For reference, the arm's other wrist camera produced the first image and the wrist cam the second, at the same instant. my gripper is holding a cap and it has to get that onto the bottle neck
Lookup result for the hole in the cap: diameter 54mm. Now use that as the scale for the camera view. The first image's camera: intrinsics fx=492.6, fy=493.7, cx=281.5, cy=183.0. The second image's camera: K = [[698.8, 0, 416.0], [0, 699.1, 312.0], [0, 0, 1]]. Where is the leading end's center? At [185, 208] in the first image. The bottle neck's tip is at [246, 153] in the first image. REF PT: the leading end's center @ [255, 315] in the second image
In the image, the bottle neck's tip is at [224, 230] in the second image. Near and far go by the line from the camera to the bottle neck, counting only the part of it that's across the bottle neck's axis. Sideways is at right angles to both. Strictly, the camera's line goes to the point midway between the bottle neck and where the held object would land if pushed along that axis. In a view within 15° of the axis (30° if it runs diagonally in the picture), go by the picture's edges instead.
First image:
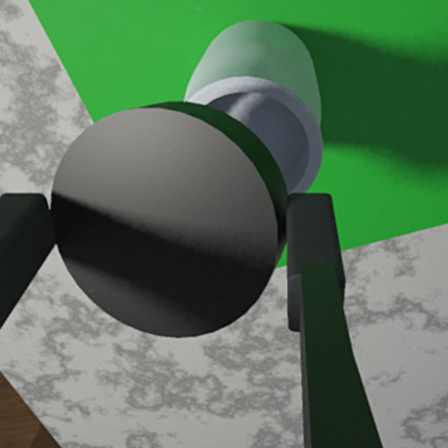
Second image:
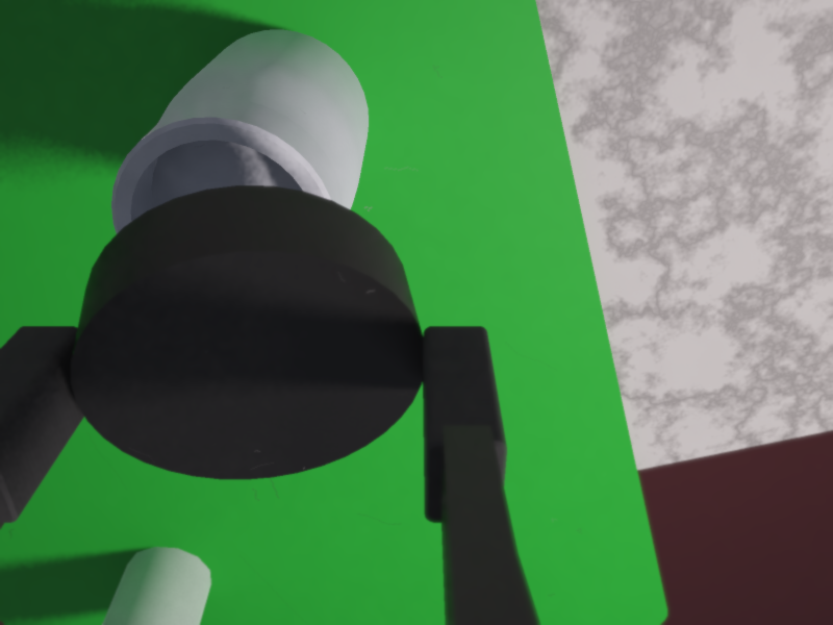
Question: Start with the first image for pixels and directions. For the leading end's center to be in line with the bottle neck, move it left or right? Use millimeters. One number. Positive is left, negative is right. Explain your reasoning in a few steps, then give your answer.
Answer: Leading end at [185, 208], bottle neck at [246, 153]
Gap along the axis ≈ 37.0 mm
Pushed straight on, it lands at [204, 152]
Its miss has a component of 41.3 px left
Scale that way ≈ 2.96 px/mm
Offset = 41.3 / 2.96 = 14.0 mm
Answer: -14.0
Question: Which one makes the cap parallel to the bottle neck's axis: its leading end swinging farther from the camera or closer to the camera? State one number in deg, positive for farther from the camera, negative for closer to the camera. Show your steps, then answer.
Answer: Leading end at [185, 208]
10 mm back along its center line: [170, 220]
If it were straight, that would be at [178, 229]
The difference has a component of 5.3 px closer to the camera
At about 3.25 px/mm, that's 5.3 / 3.25 = 1.6 mm
Its tail end leans asin(1.6 / 10) = 9° that way, so its leading end points farther from the camera
Answer: -9
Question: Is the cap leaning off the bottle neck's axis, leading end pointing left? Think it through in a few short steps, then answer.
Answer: Leading end at [185, 208]
10 mm back along its center line: [170, 220]
If it were straight, that would be at [178, 229]
The difference has a component of 9.8 px left
At about 3.98 px/mm, that's 9.8 / 3.98 = 2.5 mm
Its tail end leans asin(2.5 / 10) = 14° that way, so its leading end points right
Answer: No
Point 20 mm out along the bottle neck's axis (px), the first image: [242, 180]
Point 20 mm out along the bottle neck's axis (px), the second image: [202, 271]
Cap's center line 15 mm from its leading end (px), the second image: [258, 375]
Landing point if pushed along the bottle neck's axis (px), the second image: [286, 230]
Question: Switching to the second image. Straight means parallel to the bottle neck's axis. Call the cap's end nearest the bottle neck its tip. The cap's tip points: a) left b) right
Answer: a
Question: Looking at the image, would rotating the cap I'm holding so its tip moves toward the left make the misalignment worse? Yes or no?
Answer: Yes
